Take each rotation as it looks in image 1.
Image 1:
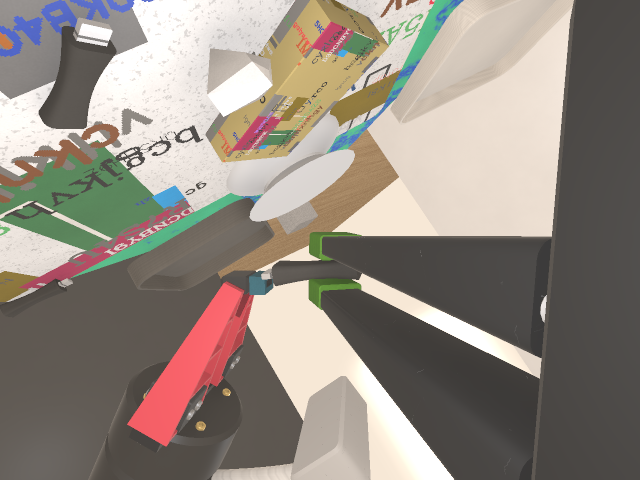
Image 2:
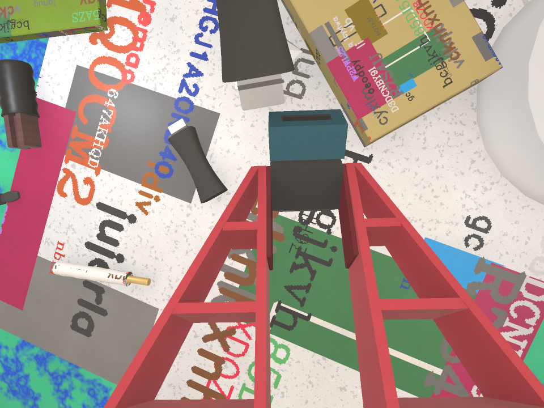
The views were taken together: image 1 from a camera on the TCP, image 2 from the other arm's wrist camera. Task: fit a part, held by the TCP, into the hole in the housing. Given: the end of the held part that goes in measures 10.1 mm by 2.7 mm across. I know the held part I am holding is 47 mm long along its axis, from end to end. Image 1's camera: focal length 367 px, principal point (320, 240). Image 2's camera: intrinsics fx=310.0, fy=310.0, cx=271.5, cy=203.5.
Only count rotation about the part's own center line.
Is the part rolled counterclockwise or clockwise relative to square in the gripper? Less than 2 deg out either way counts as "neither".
counterclockwise
